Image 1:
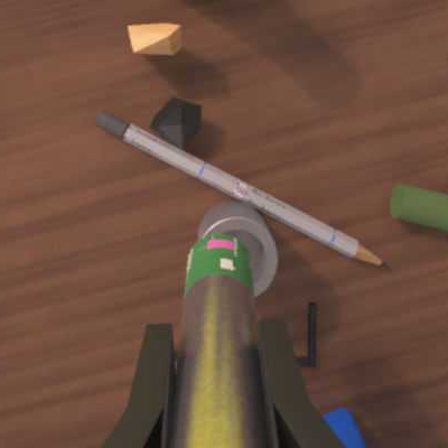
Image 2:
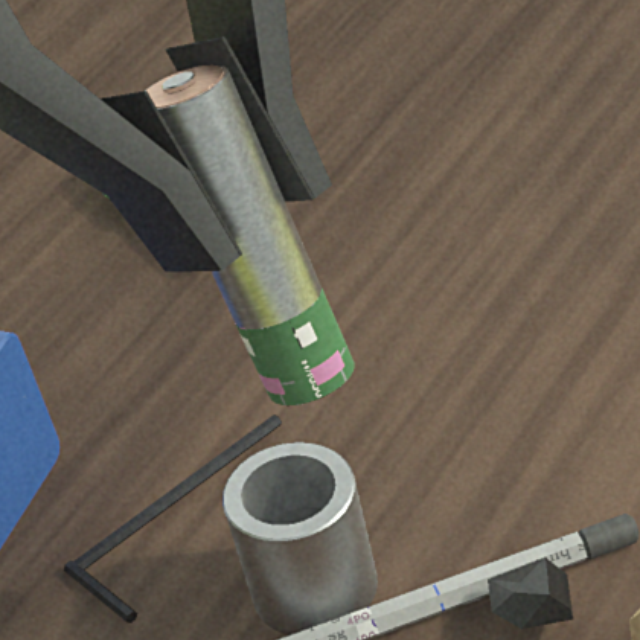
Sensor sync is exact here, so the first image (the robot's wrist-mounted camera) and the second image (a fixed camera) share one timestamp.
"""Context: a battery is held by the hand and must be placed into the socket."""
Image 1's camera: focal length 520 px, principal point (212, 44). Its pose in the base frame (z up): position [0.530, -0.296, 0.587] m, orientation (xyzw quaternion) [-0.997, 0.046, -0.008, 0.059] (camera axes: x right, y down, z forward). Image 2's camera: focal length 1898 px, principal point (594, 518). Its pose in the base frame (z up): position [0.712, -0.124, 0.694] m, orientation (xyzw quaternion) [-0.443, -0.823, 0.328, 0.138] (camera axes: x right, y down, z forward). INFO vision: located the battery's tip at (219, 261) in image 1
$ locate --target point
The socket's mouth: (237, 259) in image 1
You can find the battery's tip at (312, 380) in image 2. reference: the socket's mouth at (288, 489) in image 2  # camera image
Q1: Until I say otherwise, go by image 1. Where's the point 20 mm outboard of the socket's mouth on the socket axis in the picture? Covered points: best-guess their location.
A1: (241, 278)

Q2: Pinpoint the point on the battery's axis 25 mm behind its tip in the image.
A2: (219, 325)

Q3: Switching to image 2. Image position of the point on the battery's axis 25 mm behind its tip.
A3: (264, 274)

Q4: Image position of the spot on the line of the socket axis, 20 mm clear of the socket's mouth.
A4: (270, 424)

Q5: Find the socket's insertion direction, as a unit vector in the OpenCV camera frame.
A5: [0.06, 0.66, 0.75]

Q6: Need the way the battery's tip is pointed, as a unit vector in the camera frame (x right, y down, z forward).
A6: [0.29, 0.79, 0.55]

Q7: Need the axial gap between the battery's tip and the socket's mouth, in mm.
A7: 32

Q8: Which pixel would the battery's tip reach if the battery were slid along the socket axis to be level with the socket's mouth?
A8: (338, 487)

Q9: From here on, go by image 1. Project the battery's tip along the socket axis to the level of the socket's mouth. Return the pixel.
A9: (217, 235)

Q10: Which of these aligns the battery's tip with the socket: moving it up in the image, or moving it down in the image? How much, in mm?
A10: 8 mm down

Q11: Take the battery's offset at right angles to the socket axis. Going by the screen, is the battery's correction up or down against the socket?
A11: The correction is down on the screen.

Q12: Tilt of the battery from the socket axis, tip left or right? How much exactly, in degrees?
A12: 1° right

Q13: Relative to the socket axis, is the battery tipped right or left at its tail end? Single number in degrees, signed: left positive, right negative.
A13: 1

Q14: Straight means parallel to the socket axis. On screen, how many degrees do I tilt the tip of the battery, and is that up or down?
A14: 19°, down

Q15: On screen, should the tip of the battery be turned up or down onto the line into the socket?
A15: down
